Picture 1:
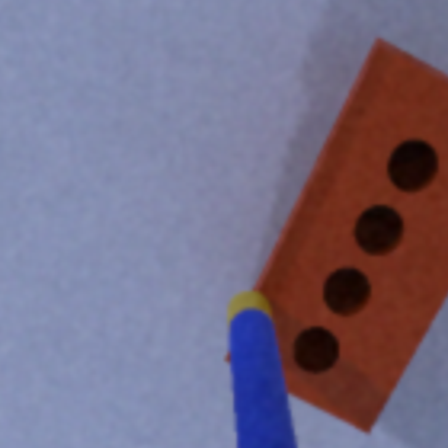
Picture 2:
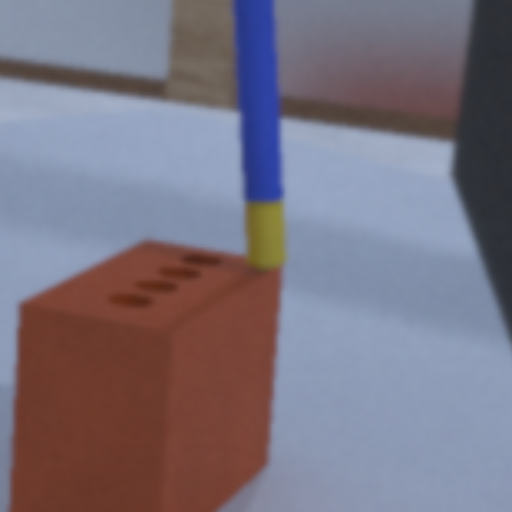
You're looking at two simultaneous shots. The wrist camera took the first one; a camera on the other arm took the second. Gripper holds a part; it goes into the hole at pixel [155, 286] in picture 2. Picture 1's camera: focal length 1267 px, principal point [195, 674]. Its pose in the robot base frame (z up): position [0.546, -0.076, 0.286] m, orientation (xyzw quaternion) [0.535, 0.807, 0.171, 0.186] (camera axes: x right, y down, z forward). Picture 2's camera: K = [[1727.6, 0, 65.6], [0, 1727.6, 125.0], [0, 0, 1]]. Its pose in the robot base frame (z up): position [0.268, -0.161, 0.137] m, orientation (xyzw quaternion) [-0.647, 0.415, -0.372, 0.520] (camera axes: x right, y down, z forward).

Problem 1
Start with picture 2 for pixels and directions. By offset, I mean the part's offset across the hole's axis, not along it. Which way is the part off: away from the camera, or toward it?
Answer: away

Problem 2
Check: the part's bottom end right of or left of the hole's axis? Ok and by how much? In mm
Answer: 21.9 mm right

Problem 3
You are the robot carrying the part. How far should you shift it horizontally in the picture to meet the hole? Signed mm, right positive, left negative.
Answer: -21.9 mm

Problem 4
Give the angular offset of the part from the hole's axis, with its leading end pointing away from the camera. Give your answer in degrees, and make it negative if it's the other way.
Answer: -1

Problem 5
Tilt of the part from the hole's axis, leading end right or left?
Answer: right

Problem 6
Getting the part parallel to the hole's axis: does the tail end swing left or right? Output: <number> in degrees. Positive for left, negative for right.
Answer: -7
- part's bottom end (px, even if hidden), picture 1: [248, 311]
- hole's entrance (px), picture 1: [379, 230]
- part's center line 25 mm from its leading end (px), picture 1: [253, 349]
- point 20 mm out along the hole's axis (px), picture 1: [380, 251]
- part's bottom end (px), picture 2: [266, 265]
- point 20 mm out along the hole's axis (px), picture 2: [161, 186]
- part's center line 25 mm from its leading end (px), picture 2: [260, 144]
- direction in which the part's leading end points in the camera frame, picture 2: [0.07, 0.99, 0.15]
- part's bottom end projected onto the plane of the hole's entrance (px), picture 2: [266, 272]
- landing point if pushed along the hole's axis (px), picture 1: [249, 309]
